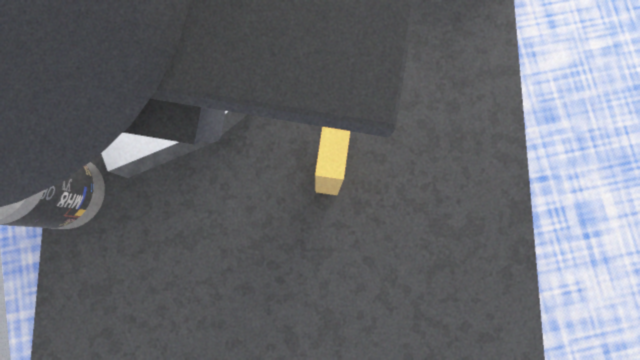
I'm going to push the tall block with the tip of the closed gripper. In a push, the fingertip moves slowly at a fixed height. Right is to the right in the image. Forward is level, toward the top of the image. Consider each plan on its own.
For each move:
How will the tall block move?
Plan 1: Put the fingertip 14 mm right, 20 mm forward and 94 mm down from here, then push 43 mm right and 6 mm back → It starts to tip over.
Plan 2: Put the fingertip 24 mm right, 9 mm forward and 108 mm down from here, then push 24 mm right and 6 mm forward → It starts to tip over.
